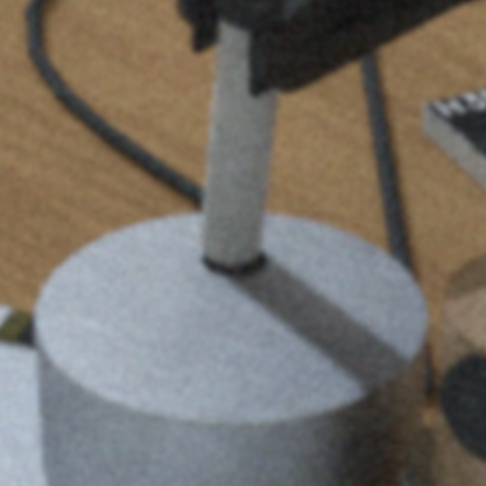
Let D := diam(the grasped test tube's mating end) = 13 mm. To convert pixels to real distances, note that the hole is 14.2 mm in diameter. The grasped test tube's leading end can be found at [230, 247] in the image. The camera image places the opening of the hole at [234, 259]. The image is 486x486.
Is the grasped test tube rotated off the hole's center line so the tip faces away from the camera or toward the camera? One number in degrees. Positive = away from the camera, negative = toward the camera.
9
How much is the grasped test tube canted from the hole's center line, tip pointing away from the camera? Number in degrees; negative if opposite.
9
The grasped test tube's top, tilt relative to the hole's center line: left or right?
right
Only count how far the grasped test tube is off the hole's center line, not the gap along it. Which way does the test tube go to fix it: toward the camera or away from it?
Toward the camera, 2.4 mm.
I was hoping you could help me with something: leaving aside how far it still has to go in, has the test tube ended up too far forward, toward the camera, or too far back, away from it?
back
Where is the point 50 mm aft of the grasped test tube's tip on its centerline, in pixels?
[250, 53]
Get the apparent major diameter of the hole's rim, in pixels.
67 px
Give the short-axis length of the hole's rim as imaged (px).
35 px
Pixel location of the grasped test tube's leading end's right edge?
[257, 248]
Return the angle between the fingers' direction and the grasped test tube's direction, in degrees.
84°
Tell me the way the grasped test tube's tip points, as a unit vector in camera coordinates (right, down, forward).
[-0.07, 0.70, 0.71]
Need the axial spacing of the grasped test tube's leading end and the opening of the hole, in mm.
1.6 mm
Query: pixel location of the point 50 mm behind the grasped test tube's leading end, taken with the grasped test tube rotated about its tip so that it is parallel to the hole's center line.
[231, 33]
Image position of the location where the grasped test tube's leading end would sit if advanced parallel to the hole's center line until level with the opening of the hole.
[230, 253]
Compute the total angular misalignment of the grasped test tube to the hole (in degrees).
10°
